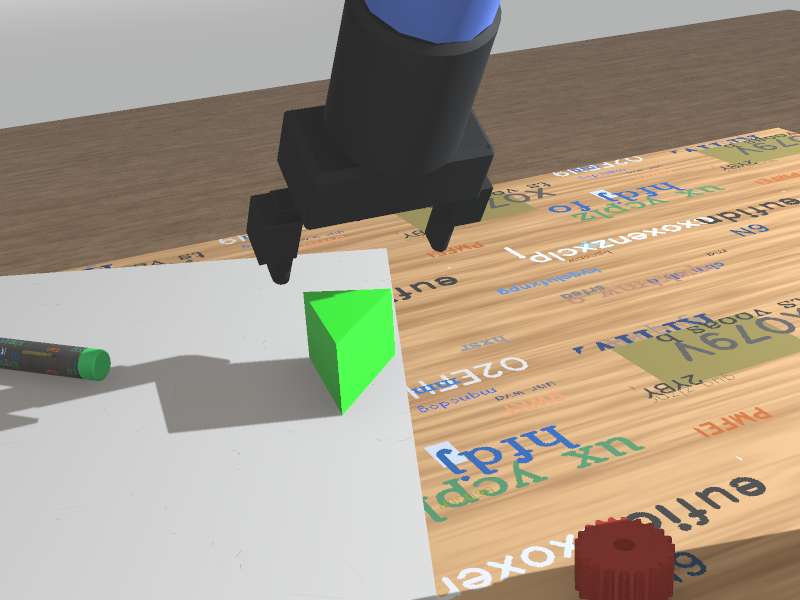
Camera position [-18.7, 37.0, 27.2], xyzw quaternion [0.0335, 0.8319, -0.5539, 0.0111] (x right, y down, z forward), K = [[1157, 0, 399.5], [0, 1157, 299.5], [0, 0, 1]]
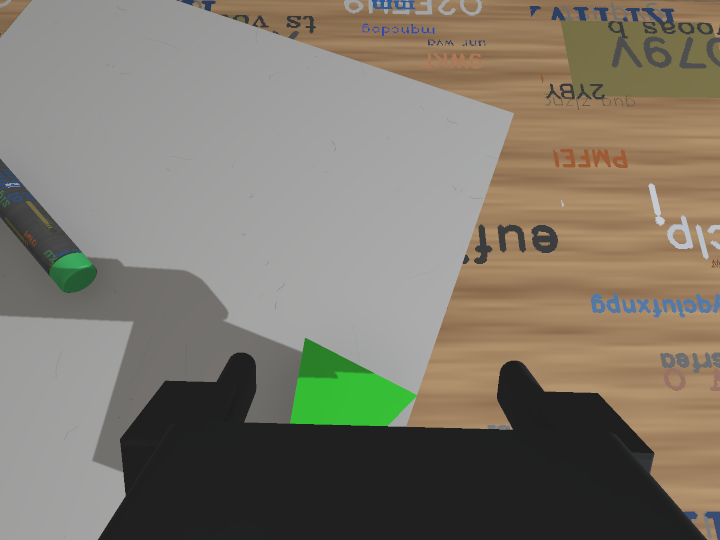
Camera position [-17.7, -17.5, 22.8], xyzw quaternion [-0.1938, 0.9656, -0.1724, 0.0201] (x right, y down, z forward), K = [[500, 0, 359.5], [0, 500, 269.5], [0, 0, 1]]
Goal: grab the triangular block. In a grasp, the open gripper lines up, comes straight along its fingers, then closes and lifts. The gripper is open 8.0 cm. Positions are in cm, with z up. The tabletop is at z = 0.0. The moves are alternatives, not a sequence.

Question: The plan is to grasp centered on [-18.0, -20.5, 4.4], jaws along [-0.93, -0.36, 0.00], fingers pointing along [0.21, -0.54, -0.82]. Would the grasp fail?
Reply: Yes

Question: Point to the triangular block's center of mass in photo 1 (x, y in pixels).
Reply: [346, 341]

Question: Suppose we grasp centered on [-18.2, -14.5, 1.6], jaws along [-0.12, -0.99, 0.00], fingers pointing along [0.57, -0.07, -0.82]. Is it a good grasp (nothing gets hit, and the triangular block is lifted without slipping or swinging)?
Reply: No.

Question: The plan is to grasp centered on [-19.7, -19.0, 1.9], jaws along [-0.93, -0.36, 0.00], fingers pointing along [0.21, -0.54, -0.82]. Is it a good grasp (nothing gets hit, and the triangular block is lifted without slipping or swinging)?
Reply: No.

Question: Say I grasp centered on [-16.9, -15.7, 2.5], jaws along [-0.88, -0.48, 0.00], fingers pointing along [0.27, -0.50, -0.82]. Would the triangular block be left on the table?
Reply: No.

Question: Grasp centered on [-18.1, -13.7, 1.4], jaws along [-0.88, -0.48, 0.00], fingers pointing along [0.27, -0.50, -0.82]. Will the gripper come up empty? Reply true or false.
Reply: true

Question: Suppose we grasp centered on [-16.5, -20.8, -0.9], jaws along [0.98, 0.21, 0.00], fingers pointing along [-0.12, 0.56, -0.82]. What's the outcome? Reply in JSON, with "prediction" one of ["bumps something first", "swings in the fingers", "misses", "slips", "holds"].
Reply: {"prediction": "bumps something first"}
